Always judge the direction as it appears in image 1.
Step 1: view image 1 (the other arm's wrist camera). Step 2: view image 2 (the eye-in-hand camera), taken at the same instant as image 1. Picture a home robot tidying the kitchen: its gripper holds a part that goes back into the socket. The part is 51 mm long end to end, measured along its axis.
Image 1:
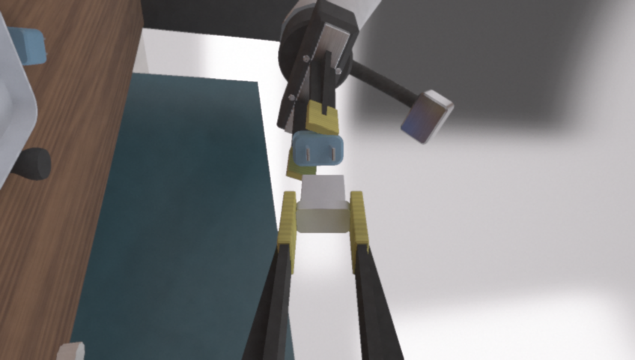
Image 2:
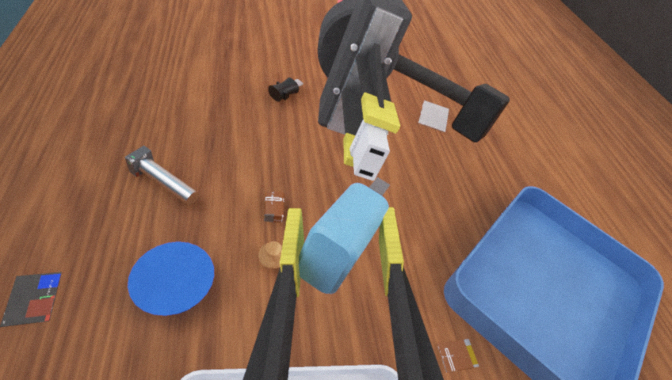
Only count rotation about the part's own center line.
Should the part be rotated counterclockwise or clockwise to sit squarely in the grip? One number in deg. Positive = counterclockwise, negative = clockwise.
-22.3

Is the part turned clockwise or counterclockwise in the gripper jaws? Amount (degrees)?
22.3° counterclockwise
